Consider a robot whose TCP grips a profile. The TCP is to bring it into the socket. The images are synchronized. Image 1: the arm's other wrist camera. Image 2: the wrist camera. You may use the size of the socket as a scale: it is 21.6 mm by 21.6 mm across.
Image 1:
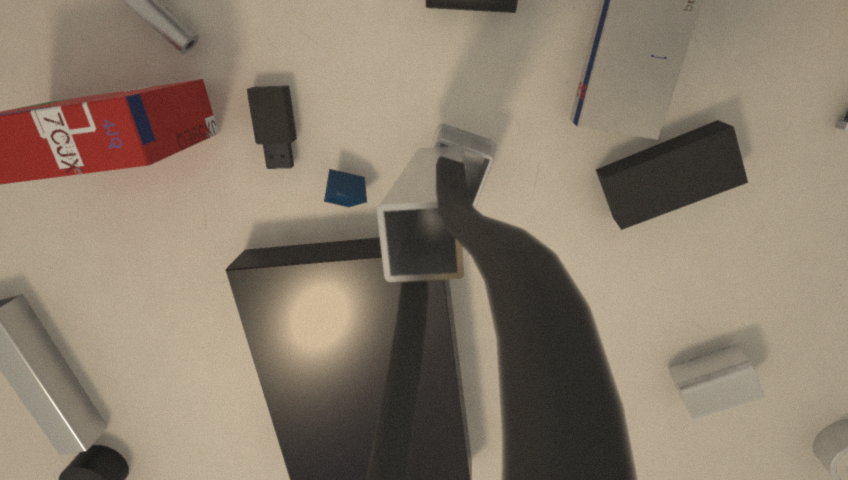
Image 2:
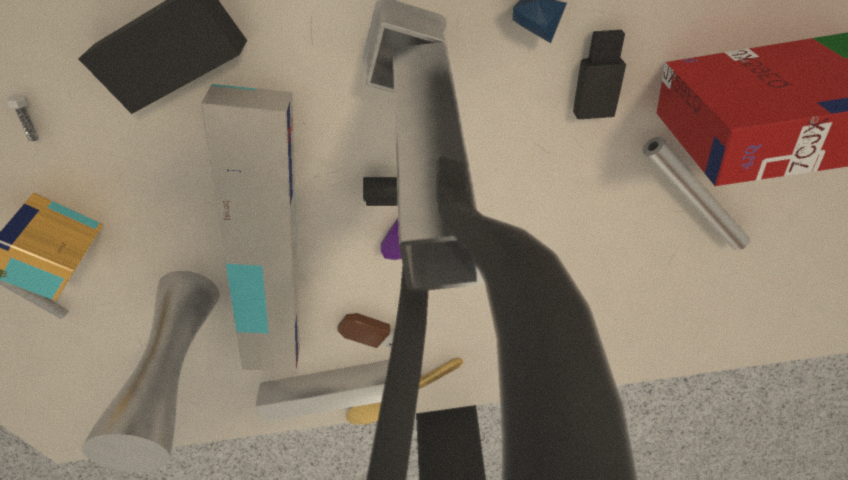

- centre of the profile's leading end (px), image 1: (441, 170)
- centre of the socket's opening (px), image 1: (456, 175)
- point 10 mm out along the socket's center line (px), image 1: (456, 182)
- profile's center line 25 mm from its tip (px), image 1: (438, 182)
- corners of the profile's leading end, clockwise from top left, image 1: (416, 148), (464, 145), (467, 192), (420, 195)
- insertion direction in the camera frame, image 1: [0.08, -0.39, 0.92]
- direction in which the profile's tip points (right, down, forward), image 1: [0.08, -0.31, 0.95]
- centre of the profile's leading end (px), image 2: (422, 70)
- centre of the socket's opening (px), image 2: (405, 64)
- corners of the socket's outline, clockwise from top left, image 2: (384, 27), (441, 44), (423, 97), (370, 82)
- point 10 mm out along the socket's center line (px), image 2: (405, 75)
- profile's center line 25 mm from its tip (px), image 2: (426, 106)
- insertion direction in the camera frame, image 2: [-0.06, -0.66, 0.75]
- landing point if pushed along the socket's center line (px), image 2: (421, 68)
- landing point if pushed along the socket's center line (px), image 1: (441, 170)
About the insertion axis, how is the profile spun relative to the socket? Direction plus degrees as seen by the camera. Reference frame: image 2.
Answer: CCW 23°
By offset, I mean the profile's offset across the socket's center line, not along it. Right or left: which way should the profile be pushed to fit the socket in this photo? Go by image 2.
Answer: It should be pushed to the left.
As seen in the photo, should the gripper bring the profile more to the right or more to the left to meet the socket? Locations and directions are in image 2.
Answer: It should bring it more to the left.
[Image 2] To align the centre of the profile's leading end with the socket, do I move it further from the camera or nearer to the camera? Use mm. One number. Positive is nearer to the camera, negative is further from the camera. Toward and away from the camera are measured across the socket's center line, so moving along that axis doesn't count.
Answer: 2
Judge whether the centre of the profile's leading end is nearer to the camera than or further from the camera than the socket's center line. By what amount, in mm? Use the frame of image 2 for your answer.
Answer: further, 2 mm
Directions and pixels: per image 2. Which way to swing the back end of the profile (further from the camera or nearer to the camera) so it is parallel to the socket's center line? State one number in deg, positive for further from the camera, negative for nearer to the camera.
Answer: -5
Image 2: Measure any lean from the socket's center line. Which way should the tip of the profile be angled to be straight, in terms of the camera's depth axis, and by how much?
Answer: Away from the camera, 5°
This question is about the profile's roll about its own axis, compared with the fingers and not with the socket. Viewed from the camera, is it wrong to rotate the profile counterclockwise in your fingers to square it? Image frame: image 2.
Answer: Yes
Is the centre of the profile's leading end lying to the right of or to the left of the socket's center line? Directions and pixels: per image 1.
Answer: left
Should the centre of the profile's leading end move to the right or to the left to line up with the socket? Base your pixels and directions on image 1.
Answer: right
